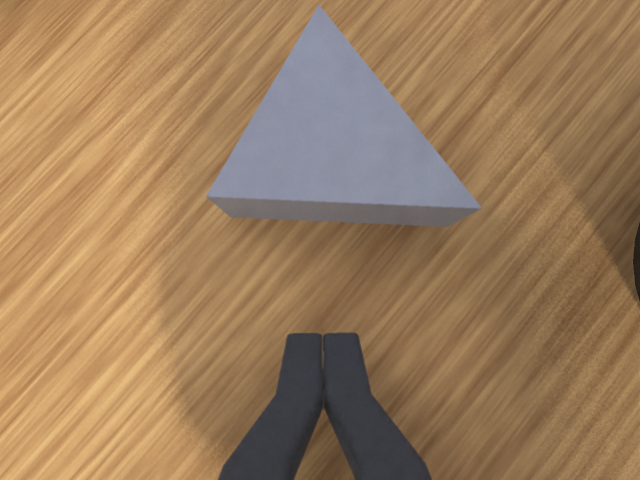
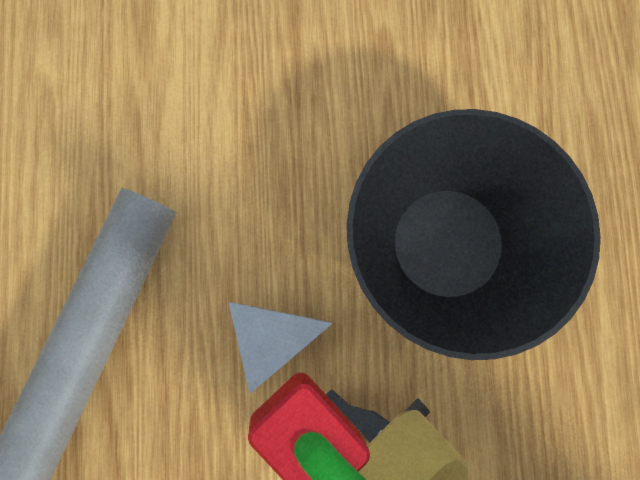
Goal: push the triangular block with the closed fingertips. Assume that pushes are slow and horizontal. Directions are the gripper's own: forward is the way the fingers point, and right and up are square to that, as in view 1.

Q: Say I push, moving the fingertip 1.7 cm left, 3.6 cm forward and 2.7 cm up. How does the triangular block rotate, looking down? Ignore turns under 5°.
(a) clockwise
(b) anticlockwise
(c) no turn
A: a

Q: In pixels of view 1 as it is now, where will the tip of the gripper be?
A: [263, 186]

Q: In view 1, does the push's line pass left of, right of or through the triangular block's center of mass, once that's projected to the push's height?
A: Left of it
